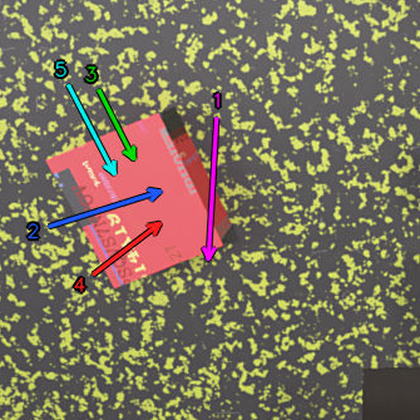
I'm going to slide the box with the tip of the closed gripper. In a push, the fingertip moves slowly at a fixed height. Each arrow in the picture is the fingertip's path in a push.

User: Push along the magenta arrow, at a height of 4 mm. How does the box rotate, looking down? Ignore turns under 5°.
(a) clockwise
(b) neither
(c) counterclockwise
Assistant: a

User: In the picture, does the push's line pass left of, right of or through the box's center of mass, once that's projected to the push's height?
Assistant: Right of it

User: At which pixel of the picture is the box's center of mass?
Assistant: [145, 196]

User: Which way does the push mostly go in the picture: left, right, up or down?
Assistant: down
